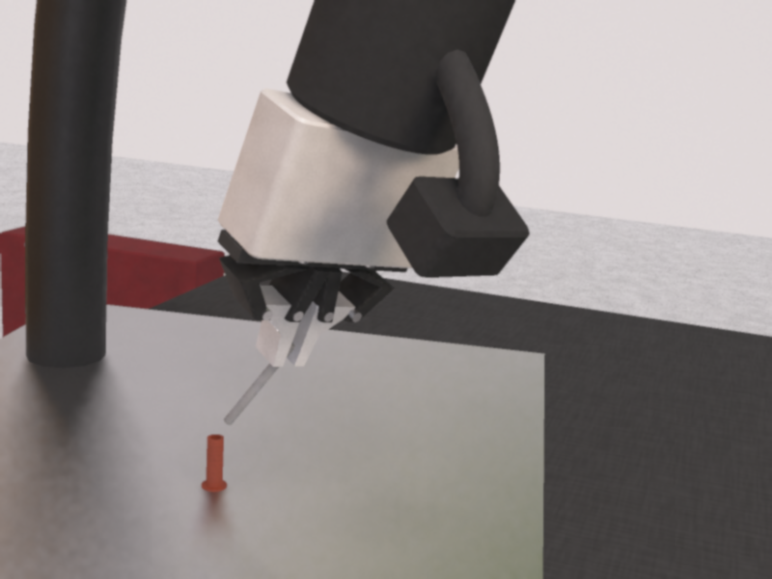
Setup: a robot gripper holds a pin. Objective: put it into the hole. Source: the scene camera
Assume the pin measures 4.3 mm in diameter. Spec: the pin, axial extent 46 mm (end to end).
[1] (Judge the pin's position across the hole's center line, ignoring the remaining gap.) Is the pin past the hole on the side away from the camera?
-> No
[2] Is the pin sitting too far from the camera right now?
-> No
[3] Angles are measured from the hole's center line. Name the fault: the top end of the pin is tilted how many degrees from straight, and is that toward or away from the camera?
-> 6 degrees toward the camera
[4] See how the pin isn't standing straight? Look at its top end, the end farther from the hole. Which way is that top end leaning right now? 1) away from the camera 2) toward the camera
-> 2
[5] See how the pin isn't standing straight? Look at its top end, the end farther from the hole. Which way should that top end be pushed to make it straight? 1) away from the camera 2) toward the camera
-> 1
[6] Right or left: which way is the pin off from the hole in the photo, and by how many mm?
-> Right, 4.8 mm
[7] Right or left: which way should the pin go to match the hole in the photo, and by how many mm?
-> Left, 4.8 mm
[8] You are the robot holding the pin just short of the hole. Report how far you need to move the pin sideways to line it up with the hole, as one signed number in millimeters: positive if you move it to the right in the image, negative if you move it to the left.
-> -4.8 mm
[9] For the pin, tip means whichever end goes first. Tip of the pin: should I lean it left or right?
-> Right.
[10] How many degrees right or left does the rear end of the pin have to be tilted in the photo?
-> 34° left.
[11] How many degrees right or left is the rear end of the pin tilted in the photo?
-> 34° right.
